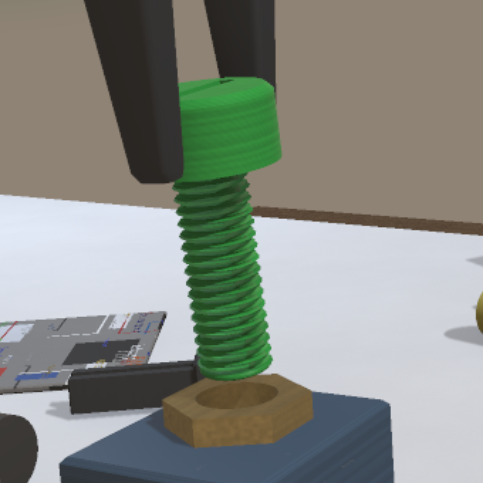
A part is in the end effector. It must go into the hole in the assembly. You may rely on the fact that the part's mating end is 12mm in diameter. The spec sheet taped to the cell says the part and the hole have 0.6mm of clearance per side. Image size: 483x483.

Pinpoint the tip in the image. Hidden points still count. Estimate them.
(236, 367)

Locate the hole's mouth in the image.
(236, 395)

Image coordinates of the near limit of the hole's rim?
(237, 408)

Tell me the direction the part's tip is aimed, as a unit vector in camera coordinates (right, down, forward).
[0.11, 0.96, 0.26]

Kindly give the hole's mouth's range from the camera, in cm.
18.5 cm

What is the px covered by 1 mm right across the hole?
6.3

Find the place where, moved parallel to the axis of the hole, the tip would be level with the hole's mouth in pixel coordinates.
(238, 392)

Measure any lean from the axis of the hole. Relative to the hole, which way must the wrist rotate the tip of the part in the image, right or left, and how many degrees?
Left, 3 degrees

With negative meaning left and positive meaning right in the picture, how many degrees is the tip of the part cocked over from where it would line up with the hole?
3°

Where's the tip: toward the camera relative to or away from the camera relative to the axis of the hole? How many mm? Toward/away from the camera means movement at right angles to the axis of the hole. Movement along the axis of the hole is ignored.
1.2 mm away

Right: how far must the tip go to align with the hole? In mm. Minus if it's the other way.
-0.3

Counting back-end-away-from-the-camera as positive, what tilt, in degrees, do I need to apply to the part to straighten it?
5 degrees

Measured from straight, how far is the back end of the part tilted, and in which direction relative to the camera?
5°, toward the camera
